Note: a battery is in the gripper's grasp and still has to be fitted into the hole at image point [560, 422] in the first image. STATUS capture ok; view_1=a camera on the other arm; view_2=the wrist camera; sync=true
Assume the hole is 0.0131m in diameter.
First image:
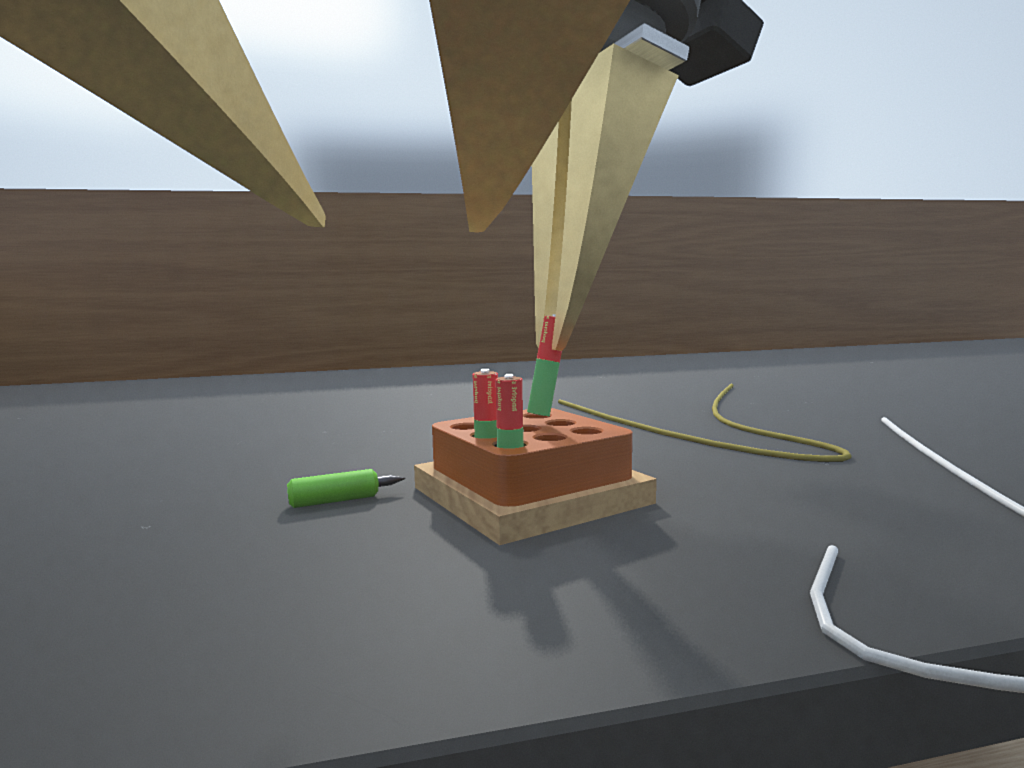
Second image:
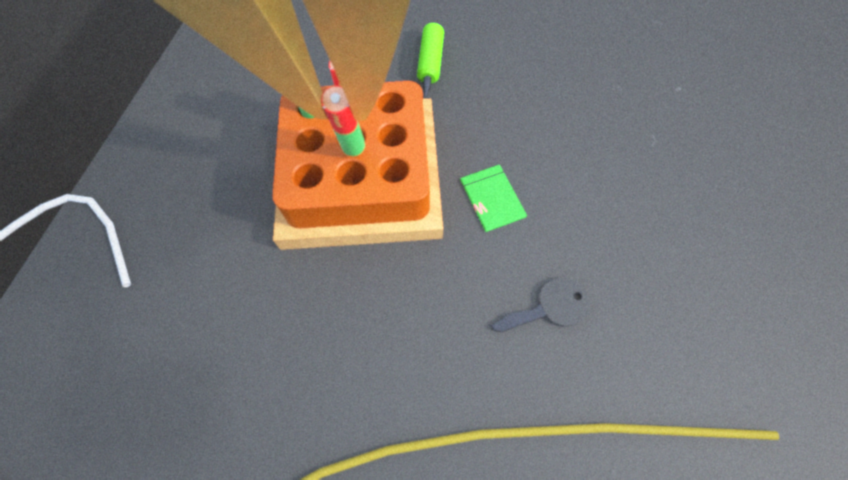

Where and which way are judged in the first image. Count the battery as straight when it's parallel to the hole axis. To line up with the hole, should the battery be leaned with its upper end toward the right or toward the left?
Its upper end should be leaned toward the left.
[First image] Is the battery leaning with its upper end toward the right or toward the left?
Its upper end is leaning toward the right.
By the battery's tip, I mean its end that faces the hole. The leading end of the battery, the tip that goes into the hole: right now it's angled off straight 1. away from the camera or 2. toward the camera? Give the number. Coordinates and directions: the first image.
2
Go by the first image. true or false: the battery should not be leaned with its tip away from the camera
false
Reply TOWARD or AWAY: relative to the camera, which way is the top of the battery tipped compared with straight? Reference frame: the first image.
AWAY
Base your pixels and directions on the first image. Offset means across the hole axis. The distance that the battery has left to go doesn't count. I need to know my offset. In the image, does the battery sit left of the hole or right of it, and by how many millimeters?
Left of it, 10 mm
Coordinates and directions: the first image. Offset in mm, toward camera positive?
5 mm
